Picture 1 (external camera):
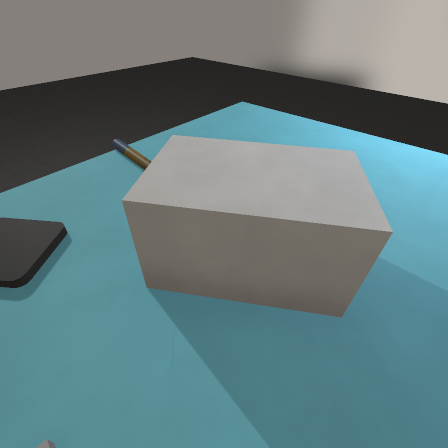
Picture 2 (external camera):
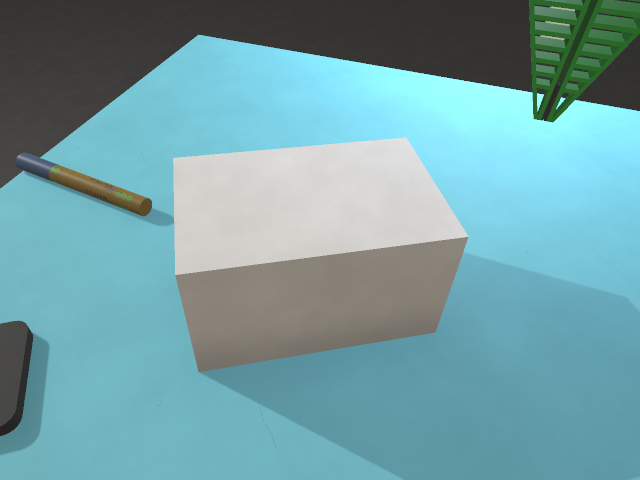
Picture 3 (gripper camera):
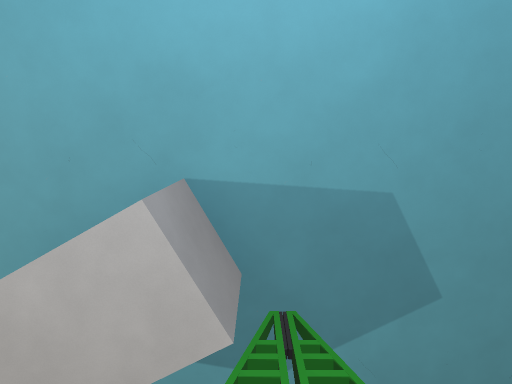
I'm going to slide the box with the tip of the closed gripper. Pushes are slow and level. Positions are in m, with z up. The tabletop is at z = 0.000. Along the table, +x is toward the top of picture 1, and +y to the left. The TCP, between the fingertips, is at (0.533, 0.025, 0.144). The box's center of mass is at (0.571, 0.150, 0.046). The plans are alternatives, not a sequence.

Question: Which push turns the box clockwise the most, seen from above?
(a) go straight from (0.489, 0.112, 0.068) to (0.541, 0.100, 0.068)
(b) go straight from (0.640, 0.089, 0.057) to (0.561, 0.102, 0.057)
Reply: (b)

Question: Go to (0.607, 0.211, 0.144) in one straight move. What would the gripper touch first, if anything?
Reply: Nothing
